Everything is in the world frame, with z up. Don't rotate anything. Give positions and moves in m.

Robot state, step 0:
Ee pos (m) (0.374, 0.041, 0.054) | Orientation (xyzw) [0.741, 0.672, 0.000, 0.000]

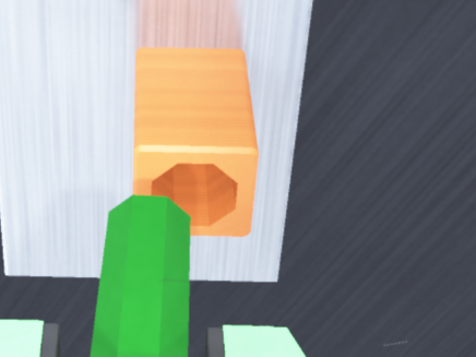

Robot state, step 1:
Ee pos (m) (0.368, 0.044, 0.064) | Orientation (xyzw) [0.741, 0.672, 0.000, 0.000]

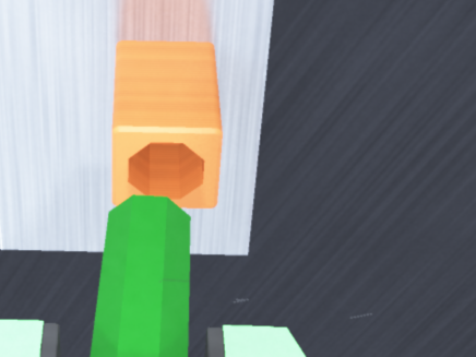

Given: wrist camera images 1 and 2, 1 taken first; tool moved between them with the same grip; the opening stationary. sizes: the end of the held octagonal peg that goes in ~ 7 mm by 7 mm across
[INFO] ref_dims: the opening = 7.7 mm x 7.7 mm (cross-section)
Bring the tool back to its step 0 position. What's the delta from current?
(0.006, -0.003, -0.010)
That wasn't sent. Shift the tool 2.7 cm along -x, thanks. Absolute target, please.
(0.341, 0.044, 0.064)
